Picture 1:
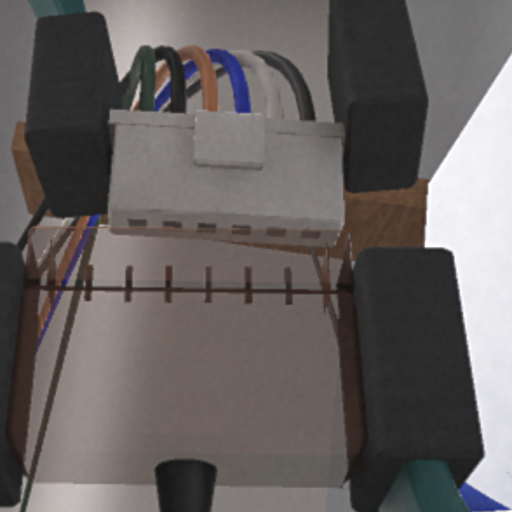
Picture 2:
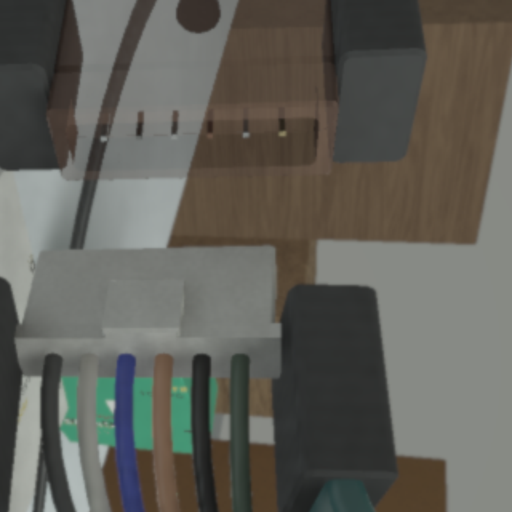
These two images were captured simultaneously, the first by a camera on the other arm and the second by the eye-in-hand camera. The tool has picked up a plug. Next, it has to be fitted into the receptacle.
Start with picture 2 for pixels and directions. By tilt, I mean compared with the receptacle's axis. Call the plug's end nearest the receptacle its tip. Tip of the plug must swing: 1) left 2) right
1

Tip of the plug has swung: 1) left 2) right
2

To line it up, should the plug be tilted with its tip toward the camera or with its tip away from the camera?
Tilt it 5° with its tip toward the camera.

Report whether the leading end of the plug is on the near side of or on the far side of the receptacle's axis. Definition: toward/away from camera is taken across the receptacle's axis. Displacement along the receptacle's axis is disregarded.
Far side

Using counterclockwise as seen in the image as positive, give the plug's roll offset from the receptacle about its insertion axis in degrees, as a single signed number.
2

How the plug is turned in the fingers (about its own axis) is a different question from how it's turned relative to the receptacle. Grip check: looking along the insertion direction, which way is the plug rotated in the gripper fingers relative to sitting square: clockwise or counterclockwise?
Counterclockwise

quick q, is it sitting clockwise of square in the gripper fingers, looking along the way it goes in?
no
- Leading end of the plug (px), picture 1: [224, 229]
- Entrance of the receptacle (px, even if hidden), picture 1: [188, 255]
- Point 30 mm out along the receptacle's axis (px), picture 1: [191, 51]
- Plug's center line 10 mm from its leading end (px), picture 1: [226, 159]
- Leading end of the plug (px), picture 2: [157, 266]
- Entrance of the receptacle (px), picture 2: [191, 145]
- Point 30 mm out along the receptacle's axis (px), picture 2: [180, 363]
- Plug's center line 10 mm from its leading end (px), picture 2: [149, 330]
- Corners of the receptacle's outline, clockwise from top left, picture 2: [64, 125], [320, 117], [315, 165], [74, 171]
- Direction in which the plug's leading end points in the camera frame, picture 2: [0.10, -0.80, 0.60]
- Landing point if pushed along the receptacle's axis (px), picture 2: [162, 202]
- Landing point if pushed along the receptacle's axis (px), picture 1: [224, 301]

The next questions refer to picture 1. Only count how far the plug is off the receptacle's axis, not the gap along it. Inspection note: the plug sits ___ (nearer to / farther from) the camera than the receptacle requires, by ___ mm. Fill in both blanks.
Farther from, 10 mm

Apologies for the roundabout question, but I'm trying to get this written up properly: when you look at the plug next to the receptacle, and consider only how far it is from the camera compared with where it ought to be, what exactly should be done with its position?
Move it closer to the camera

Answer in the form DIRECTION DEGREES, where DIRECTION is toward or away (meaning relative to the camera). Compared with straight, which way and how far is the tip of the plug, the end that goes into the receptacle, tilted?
away 5
